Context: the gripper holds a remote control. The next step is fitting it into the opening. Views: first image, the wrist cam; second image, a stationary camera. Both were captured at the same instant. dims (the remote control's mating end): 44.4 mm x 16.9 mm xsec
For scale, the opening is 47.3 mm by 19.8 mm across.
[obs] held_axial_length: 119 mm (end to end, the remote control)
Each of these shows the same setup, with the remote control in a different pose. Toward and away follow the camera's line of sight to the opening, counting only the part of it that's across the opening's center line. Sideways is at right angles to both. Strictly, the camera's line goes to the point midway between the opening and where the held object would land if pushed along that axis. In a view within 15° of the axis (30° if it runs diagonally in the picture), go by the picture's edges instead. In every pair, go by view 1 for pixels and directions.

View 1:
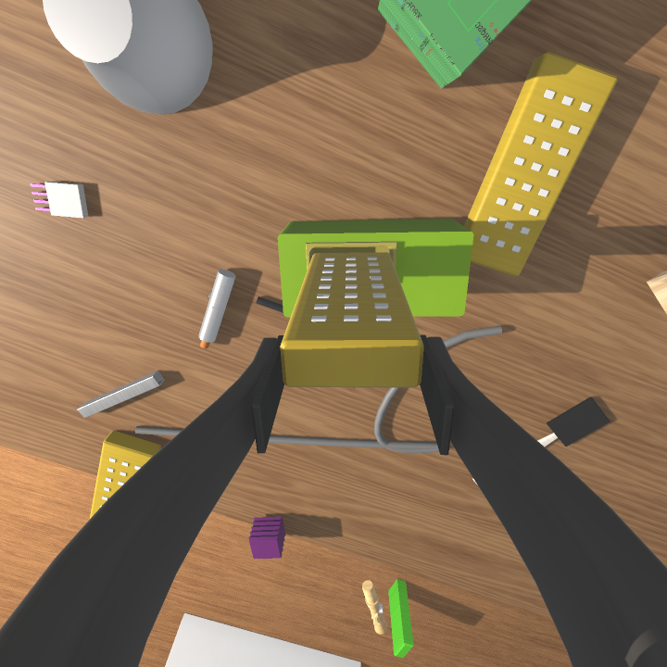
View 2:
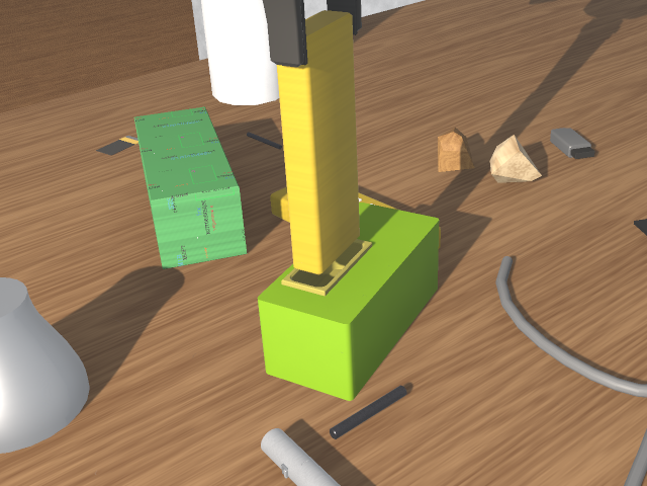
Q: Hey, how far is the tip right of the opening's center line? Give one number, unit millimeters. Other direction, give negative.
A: 0

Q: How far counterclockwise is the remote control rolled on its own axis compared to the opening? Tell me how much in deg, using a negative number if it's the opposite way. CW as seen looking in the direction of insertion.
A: 0

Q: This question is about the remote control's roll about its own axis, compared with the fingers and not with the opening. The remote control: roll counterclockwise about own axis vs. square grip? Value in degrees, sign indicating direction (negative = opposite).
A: 0

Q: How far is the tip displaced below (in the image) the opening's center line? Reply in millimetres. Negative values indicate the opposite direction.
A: 0

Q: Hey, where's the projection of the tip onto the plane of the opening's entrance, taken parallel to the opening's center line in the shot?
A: (351, 264)

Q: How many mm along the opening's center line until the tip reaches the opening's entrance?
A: 5 mm

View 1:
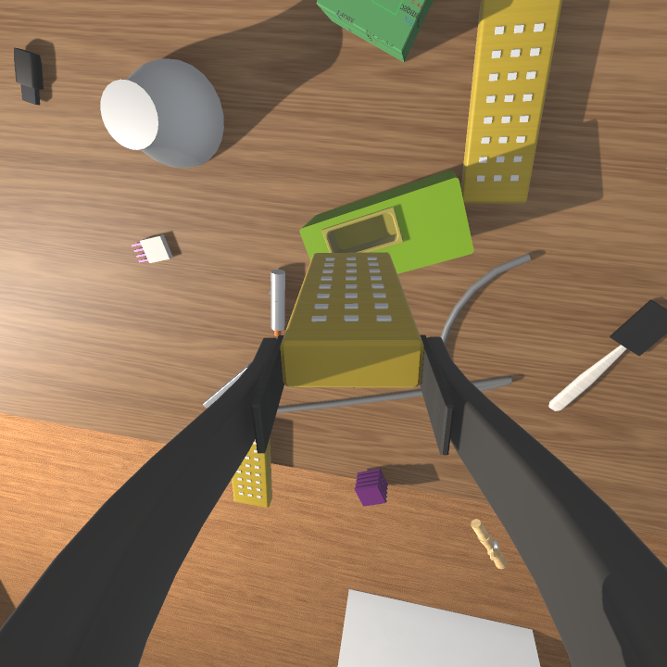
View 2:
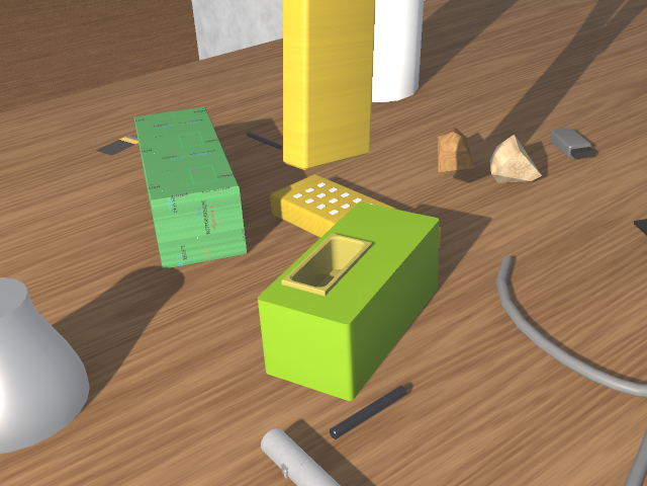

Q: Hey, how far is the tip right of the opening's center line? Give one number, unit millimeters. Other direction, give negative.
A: 2

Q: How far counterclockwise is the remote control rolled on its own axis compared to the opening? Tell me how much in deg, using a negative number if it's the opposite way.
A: -18

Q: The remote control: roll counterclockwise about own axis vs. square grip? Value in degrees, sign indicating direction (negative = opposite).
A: 0

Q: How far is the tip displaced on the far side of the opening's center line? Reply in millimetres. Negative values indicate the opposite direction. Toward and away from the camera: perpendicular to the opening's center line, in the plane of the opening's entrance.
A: 2

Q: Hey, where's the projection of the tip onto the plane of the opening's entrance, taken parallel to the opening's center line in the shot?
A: (363, 240)

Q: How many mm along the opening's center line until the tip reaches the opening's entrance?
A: 59 mm

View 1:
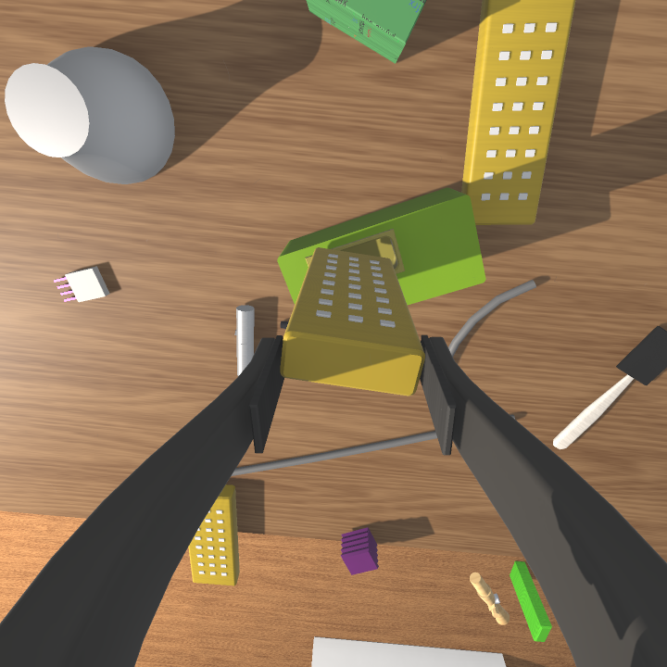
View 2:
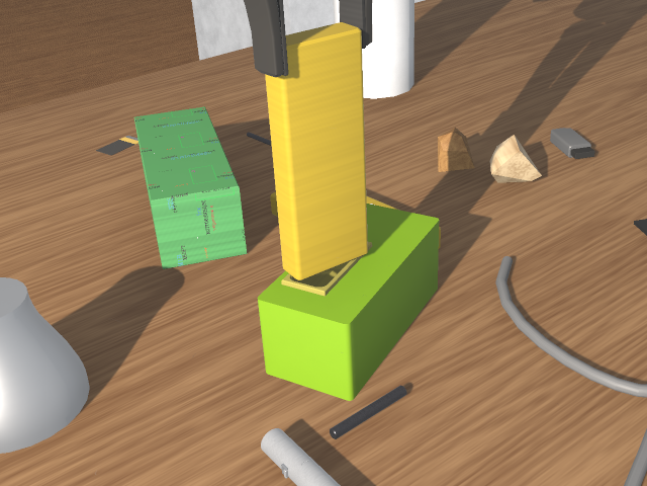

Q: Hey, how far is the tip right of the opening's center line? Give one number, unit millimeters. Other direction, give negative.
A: -2

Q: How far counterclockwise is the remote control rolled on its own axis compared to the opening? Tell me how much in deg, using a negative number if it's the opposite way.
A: -27

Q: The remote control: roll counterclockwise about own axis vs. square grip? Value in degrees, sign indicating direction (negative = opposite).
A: -10

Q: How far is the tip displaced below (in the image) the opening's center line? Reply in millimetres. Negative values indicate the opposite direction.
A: 1

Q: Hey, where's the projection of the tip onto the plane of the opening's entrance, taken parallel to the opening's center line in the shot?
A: (351, 266)

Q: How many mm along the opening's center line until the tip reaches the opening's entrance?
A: 1 mm

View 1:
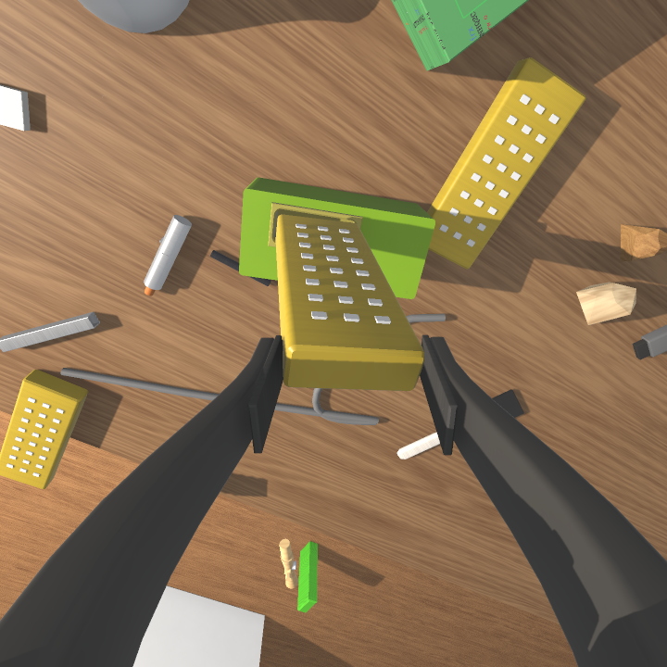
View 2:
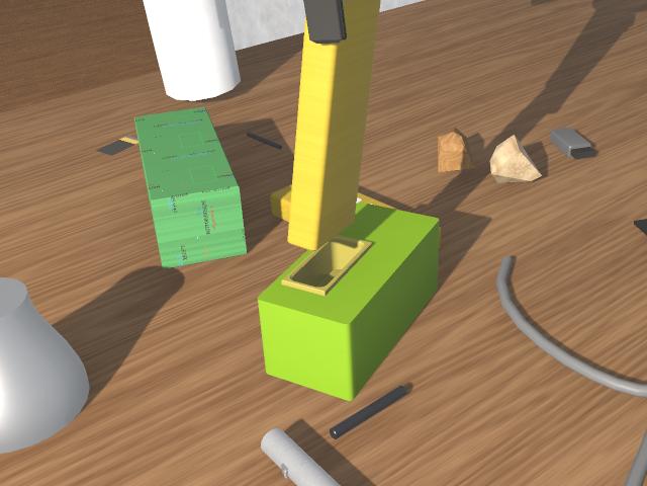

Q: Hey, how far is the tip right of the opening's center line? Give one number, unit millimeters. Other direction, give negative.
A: 2

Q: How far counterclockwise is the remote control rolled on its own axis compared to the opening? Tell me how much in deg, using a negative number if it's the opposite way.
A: 0

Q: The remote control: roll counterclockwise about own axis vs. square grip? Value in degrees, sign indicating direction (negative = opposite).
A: -11

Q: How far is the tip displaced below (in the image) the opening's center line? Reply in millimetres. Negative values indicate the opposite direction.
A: -3

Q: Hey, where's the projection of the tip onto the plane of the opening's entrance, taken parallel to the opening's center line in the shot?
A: (317, 226)

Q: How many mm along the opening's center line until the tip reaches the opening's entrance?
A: 15 mm

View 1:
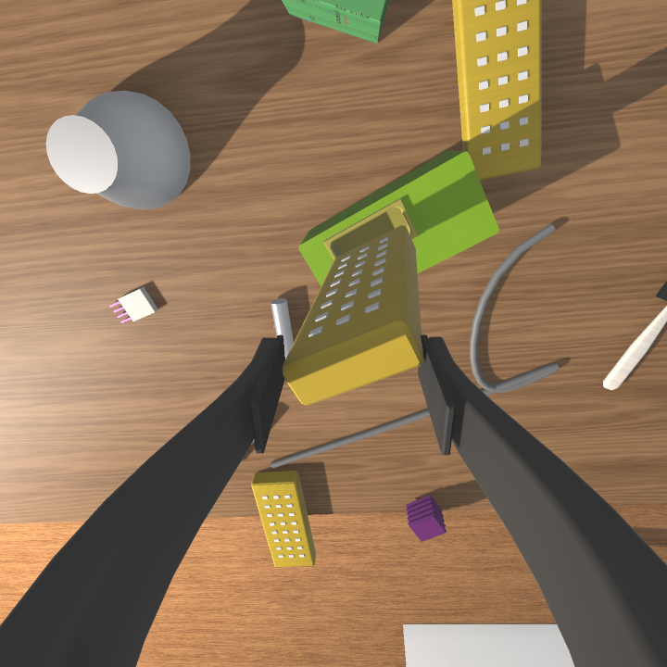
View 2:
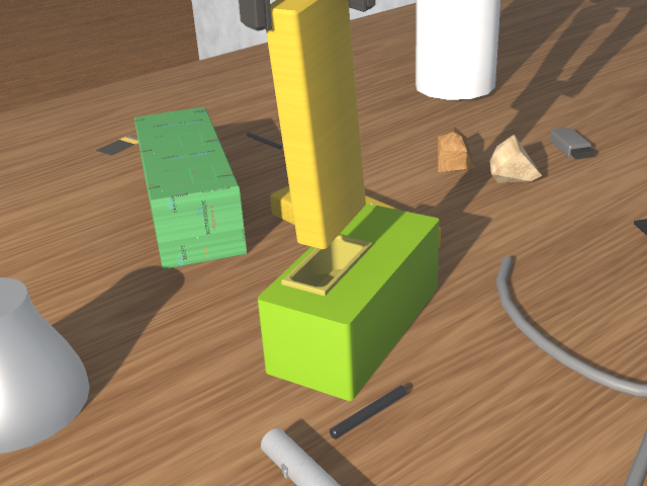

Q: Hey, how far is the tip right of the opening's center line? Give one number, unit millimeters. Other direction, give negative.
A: 2

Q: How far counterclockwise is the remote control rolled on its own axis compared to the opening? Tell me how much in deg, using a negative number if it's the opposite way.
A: -1

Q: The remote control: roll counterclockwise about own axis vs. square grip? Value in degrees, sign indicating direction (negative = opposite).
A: 27

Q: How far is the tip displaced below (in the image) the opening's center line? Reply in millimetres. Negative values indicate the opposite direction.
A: 4

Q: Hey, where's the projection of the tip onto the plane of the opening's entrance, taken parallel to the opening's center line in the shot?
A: (373, 245)

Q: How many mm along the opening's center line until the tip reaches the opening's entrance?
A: 23 mm

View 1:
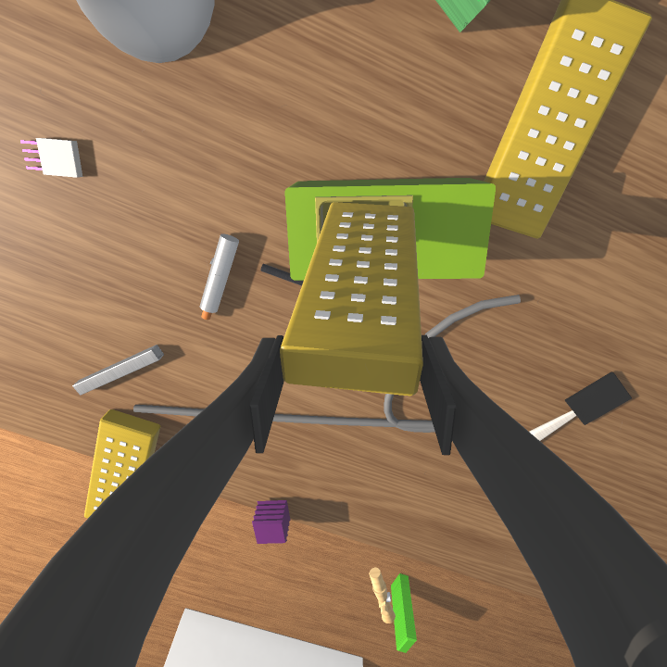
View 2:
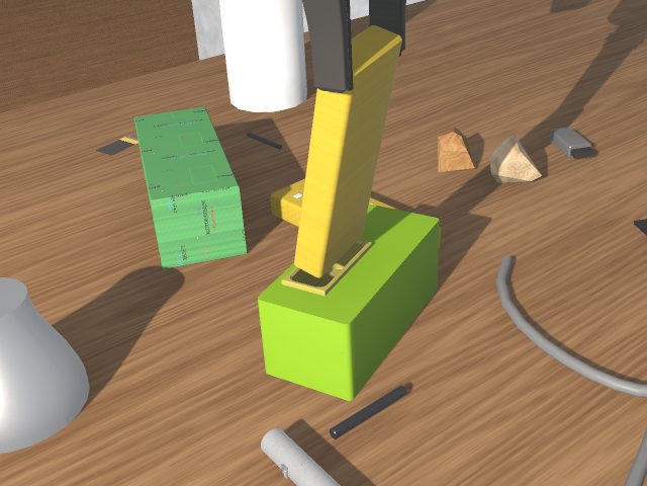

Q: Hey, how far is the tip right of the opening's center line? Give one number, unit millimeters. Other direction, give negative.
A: 4

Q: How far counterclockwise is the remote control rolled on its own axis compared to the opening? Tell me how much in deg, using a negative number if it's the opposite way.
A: -3

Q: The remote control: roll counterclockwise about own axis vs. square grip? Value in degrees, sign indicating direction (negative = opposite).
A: -2

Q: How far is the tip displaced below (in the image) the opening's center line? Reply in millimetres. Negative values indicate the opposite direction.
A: -2

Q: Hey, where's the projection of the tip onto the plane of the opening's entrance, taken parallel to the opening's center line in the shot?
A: (370, 217)

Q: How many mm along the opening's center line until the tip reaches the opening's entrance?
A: 4 mm
